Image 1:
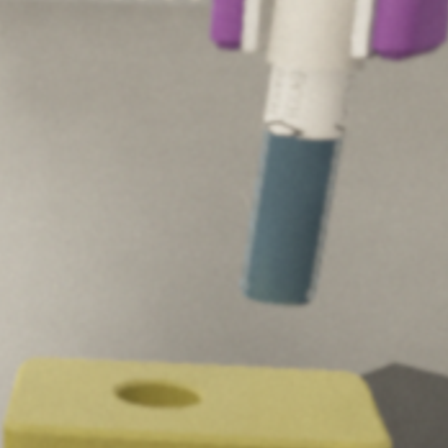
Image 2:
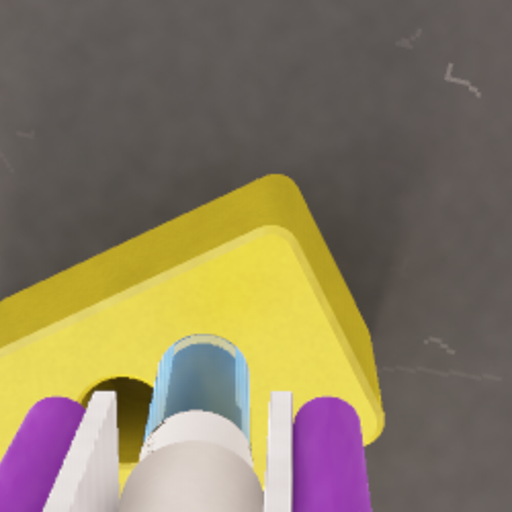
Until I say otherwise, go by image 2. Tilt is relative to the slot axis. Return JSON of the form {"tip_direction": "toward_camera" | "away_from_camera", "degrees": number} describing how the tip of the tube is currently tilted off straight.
{"tip_direction": "away_from_camera", "degrees": 2.5}
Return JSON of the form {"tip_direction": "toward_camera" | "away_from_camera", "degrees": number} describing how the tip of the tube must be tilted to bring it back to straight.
{"tip_direction": "toward_camera", "degrees": 2.5}
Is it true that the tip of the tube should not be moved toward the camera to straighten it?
No
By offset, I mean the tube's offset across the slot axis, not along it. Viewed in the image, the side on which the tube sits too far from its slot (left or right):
Right
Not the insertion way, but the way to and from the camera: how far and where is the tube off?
13.2 mm too close to the camera
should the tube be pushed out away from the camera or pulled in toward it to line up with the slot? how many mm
pushed out away from the camera, 13.2 mm
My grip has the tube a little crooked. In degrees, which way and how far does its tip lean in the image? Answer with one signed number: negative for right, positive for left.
2.4°
